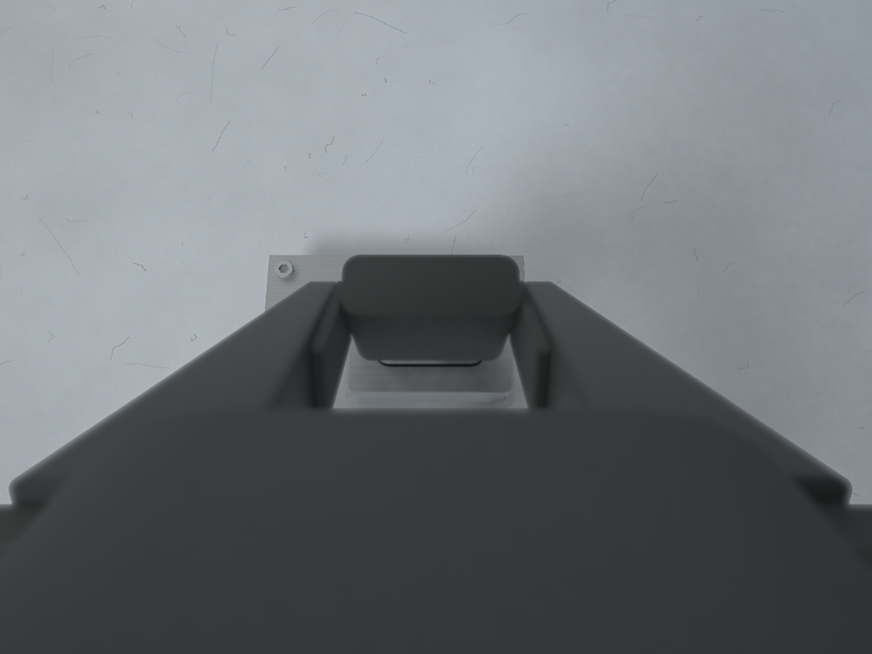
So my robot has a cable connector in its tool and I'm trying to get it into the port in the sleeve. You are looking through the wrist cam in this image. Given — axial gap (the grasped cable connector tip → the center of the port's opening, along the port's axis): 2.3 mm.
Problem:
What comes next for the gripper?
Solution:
It's lined up and straight, so guide it straight in.
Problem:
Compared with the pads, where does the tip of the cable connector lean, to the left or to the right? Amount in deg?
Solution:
0°
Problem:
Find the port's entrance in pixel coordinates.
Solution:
(430, 350)
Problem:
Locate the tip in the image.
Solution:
(429, 347)
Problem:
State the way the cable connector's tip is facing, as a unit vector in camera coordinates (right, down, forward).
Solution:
[0.00, 0.31, 0.95]
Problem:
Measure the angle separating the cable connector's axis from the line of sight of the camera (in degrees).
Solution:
16°
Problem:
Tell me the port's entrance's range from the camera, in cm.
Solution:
15.7 cm
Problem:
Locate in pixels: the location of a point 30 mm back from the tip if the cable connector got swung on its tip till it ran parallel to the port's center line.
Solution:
(430, 303)
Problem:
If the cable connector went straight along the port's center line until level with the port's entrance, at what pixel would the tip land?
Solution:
(429, 350)
